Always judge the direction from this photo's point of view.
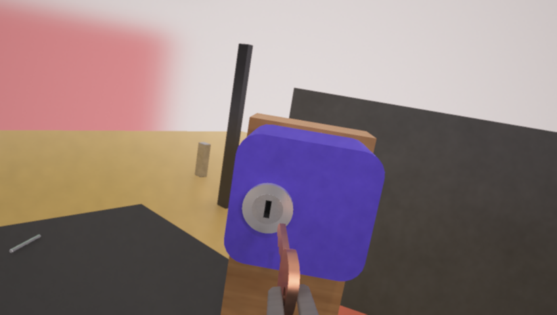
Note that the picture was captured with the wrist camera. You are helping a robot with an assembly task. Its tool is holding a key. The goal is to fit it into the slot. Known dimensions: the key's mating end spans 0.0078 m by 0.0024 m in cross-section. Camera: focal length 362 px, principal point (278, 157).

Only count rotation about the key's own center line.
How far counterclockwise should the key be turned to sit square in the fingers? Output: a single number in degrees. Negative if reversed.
12.6
